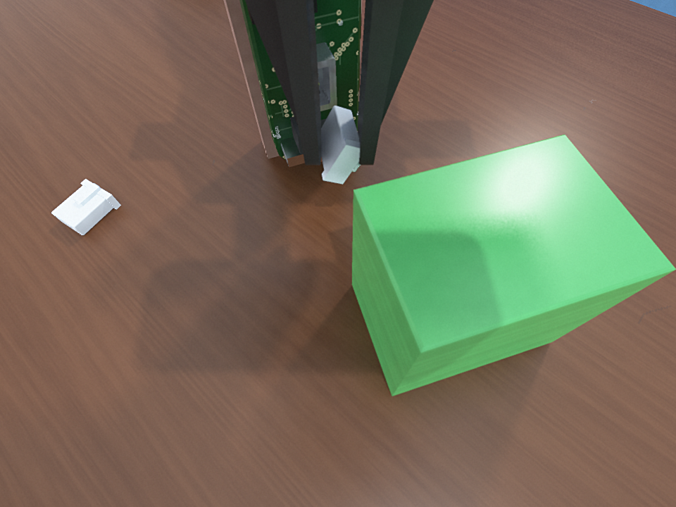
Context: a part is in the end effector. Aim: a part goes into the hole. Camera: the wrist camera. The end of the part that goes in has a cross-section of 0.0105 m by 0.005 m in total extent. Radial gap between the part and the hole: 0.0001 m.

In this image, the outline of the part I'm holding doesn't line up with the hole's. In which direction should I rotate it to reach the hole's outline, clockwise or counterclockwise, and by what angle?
Counterclockwise, 29°.
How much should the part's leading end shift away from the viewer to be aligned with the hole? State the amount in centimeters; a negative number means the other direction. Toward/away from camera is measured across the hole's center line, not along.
-0.5
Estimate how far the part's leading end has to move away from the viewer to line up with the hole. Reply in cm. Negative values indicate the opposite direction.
-0.5
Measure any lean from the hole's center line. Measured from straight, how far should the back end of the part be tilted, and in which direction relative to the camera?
3°, away from the camera
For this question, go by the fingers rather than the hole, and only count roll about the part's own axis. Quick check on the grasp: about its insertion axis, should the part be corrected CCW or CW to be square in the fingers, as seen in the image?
CCW
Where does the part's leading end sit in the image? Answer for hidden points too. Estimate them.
(333, 123)
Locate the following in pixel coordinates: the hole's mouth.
(319, 88)
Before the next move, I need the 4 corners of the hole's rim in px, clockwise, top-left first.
(307, 71), (328, 66), (330, 103), (311, 108)
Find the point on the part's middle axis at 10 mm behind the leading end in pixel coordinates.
(340, 152)
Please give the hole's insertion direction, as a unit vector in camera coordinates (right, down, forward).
[-0.33, -0.82, 0.46]
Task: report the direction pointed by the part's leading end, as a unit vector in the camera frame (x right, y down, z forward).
[-0.19, -0.86, 0.48]
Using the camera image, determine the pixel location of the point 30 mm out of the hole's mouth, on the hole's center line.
(363, 175)
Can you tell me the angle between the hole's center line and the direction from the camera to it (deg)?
40 degrees
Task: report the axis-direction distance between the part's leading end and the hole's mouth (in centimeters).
0.8 cm
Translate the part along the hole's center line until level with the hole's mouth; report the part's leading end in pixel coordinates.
(323, 102)
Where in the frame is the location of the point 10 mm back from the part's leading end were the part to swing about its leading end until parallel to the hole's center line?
(346, 151)
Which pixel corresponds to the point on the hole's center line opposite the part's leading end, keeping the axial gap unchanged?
(330, 109)
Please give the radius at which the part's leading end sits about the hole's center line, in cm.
0.5 cm
